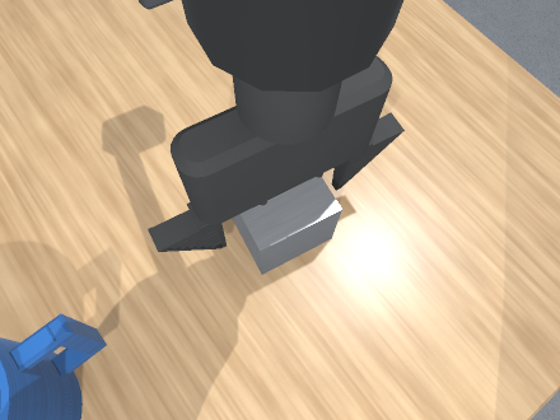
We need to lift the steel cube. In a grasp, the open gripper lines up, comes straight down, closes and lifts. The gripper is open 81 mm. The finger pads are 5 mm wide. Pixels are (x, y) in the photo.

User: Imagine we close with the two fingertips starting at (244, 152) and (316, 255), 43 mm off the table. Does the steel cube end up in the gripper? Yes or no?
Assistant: Yes
